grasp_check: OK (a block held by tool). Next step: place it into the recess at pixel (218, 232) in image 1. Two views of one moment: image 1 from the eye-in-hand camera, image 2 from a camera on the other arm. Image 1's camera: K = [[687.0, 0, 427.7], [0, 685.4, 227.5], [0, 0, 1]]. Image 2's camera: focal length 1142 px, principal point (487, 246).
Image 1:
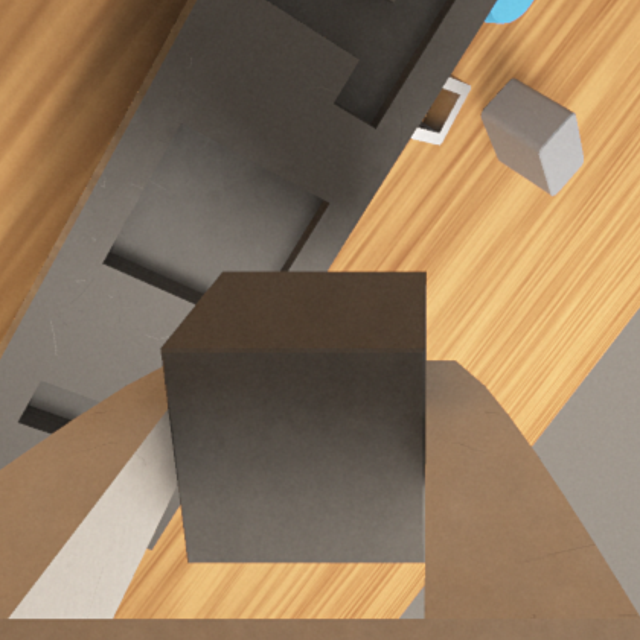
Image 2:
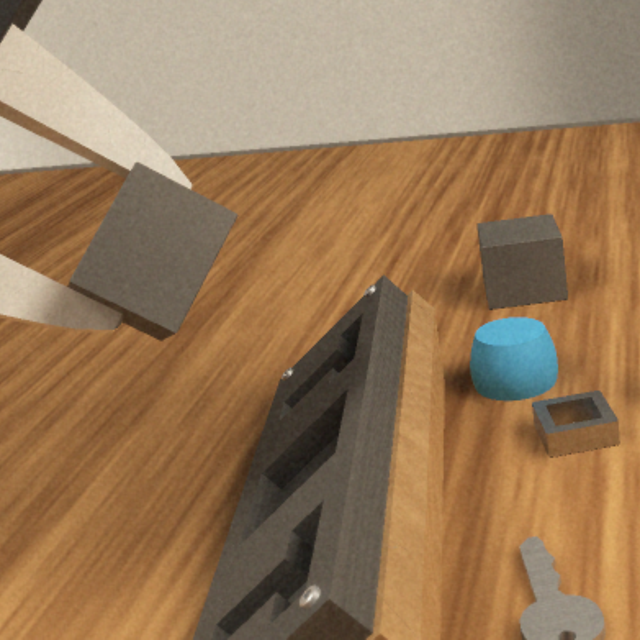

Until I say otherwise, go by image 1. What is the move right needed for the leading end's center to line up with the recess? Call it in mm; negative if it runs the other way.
-19.0
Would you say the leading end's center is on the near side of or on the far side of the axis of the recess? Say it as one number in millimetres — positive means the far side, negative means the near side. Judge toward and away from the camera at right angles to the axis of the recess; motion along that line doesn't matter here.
5.2
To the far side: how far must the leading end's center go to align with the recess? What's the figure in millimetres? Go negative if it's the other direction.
-5.2
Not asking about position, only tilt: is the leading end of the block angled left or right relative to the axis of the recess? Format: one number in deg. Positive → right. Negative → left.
13
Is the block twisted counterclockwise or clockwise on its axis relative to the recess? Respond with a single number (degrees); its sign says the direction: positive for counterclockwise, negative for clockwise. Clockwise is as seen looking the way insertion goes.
33
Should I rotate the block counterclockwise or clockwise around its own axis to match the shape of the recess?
clockwise
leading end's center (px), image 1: (329, 361)
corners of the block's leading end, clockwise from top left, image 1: (223, 270), (426, 270), (426, 445), (239, 445)
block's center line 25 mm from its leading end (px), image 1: (301, 458)
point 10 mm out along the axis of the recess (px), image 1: (216, 249)
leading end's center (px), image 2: (199, 280)
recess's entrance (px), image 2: (295, 463)
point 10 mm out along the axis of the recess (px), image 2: (265, 439)
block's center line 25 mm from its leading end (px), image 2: (102, 232)
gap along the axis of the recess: 48.5 mm
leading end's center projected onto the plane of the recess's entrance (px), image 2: (348, 404)
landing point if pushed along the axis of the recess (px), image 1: (308, 252)
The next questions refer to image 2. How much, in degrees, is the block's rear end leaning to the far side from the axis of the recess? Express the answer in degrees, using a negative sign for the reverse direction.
1
